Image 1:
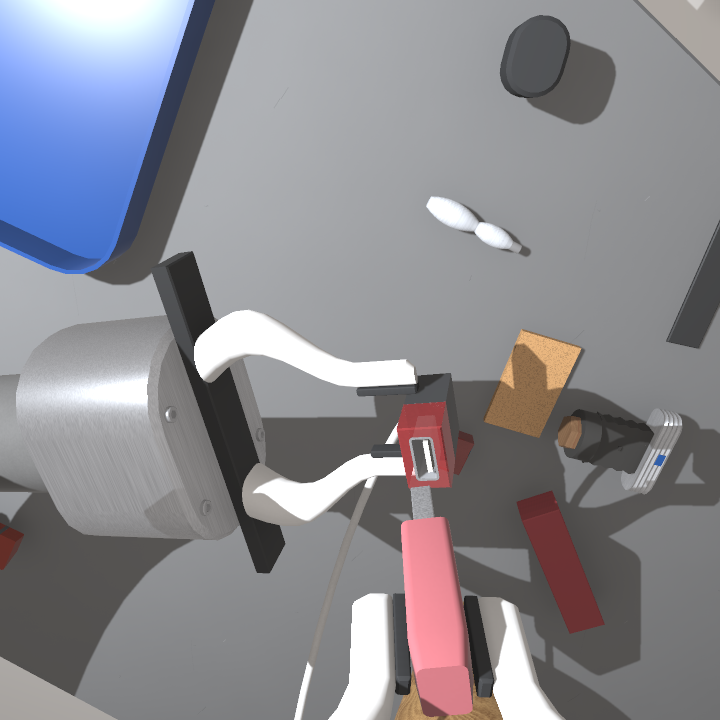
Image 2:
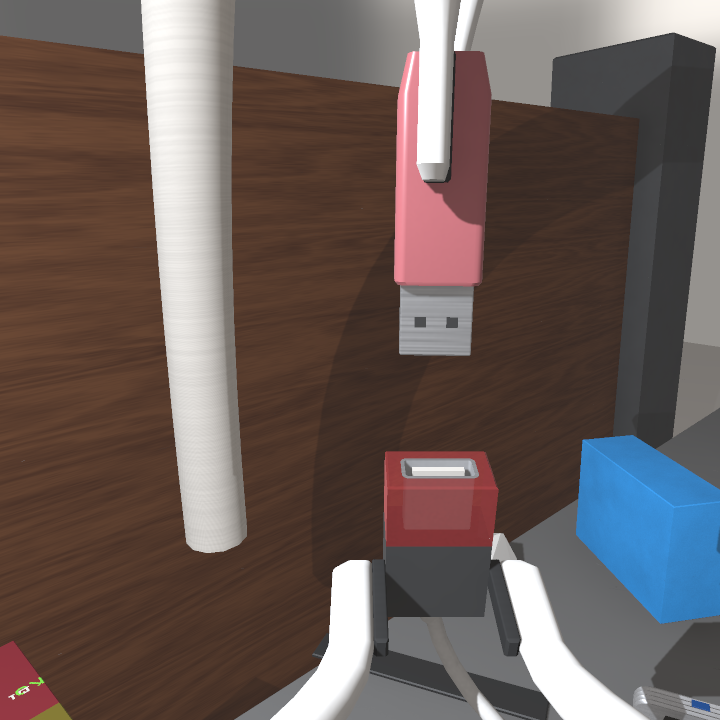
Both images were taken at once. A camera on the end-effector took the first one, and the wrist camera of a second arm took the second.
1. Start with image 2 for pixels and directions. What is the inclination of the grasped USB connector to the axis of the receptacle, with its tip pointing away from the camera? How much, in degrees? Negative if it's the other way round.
-11
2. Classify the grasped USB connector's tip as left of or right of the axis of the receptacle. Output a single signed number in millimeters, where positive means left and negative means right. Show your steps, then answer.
Tip at (433, 353), receptacle at (439, 468)
Gap along the axis ≈ 21.8 mm
Pushed straight in, it lands at (428, 460)
Its miss has a component of 11.4 px left
Scale that way ≈ 5.46 px/mm
Offset = 11.4 / 5.46 = 2.1 mm
So: 2.1
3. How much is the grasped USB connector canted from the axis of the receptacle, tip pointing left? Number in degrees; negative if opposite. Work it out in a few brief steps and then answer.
Tip at (433, 353)
20 mm back along its center line: (438, 234)
If it were straight, that would be at (440, 237)
The difference has a component of 2.6 px left
At about 6.23 px/mm, that's 2.6 / 6.23 = 0.4 mm
Its rear end leans asin(0.4 / 20) = 1° that way, so its tip points right
So: -1
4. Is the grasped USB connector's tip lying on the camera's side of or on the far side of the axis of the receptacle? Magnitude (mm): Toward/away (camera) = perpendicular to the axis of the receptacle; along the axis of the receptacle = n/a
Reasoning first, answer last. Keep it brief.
Image 2: tip at (433, 353), receptacle at (439, 468)
Image 1: tip at (423, 507), receptacle at (424, 459)
Let g be the gap along the axis, d the offset away from image 2's camera, and s the offset to the right in image 2
s ≈ -2.1 mm
In image 2 it looks 19.4 mm out along the axis: 0.83 g + 0.56 d + 0.01 s = 19.4
In image 1 it looks 2.0 mm across the axis (right is positive): 0.98 d + 0.18 s = 2.0
Solving: g = 21.8 mm, d = 2.4 mm
So: far side, 2.4 mm
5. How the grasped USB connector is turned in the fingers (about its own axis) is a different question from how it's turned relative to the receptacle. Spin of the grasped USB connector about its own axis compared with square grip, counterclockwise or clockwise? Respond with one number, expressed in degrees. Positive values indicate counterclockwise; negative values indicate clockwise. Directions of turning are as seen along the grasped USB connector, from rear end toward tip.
10
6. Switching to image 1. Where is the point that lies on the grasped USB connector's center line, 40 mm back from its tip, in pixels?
(440, 656)
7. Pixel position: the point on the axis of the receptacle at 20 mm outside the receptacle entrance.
(414, 508)
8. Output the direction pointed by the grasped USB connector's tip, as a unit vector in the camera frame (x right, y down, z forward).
[0.02, -0.42, 0.91]
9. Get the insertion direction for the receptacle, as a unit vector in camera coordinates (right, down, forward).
[0.21, -0.43, 0.88]
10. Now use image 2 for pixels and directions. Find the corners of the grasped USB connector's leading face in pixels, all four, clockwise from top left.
(398, 349), (467, 350), (470, 356), (399, 355)
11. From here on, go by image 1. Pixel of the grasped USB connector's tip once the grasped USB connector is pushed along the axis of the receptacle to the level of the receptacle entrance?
(433, 453)
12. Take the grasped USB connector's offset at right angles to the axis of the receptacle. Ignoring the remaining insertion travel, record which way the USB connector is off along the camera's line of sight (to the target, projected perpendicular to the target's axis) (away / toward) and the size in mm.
Toward, 2.5 mm
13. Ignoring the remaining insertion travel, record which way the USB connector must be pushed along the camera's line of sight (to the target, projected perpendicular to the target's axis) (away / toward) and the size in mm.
Away, 2.5 mm
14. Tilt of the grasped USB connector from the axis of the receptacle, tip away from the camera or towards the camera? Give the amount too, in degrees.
away, 3 degrees
